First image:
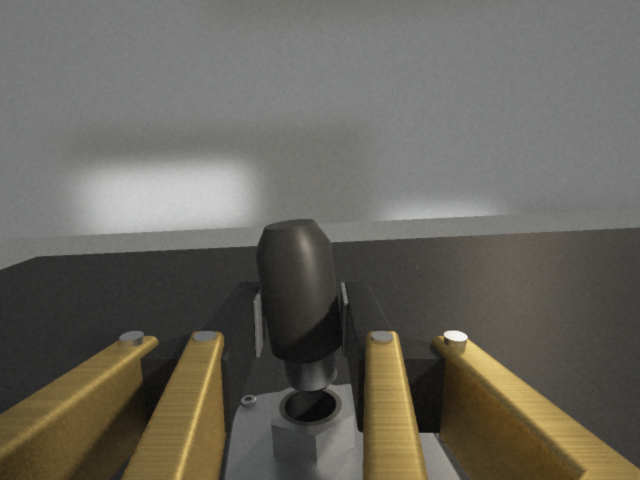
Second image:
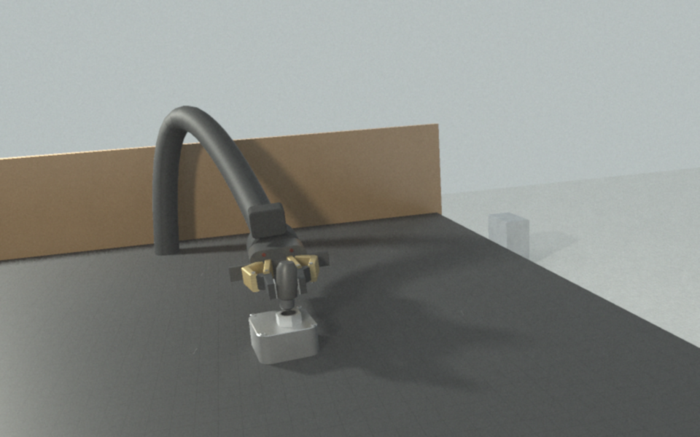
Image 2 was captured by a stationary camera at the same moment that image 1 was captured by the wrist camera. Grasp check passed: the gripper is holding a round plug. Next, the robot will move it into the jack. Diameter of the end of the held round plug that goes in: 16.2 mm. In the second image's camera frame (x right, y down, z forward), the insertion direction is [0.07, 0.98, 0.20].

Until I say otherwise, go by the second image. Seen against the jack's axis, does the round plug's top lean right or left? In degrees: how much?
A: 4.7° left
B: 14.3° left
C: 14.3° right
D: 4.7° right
D
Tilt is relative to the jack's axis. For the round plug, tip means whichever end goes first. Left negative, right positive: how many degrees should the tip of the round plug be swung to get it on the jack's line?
4.7°
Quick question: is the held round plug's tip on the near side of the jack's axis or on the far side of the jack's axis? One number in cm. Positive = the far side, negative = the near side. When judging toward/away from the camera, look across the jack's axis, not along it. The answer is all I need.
-0.2
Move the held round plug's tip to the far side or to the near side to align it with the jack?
far side
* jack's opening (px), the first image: (310, 404)
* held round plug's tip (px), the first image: (313, 382)
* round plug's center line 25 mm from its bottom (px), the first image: (302, 310)
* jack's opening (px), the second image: (288, 313)
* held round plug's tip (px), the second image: (287, 308)
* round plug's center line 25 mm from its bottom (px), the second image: (286, 286)
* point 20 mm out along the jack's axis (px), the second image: (286, 295)
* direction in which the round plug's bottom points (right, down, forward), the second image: [-0.01, 0.98, 0.19]
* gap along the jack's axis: 0.6 cm
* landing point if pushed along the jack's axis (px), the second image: (287, 313)
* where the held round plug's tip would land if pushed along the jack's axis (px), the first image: (314, 400)
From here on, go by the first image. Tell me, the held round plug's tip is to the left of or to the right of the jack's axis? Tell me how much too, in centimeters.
0.1 cm right
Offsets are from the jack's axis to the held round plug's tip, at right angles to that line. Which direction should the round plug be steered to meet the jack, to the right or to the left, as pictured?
It should be steered to the left.
